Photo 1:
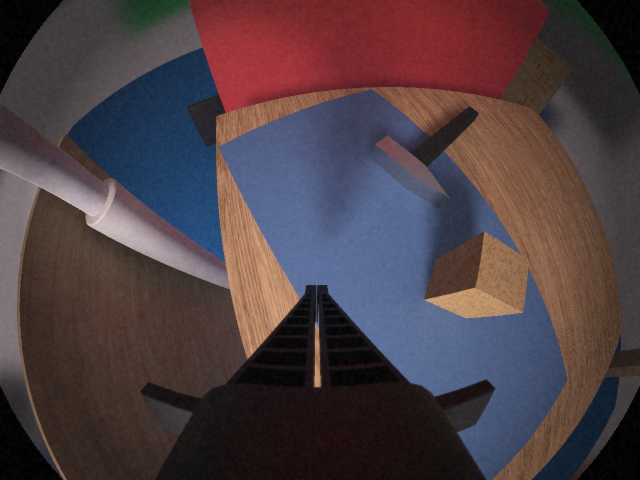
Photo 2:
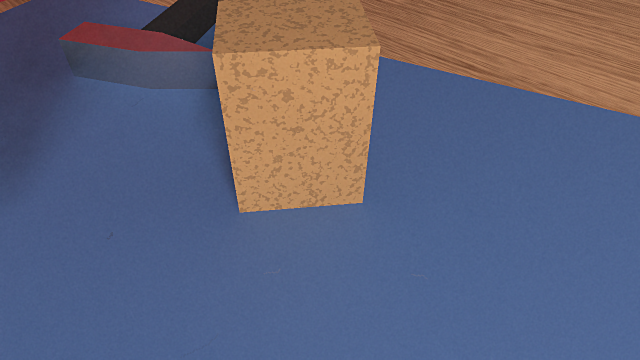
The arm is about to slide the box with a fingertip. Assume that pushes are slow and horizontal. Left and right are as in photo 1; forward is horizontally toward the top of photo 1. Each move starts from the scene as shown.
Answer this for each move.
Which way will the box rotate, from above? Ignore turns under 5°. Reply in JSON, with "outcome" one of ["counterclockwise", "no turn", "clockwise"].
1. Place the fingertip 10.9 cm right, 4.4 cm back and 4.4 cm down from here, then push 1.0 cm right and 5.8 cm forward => {"outcome": "clockwise"}
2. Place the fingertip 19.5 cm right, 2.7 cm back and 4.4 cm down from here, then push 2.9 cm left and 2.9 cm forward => {"outcome": "counterclockwise"}
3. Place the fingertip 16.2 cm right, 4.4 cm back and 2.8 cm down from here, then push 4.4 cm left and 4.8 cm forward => {"outcome": "clockwise"}
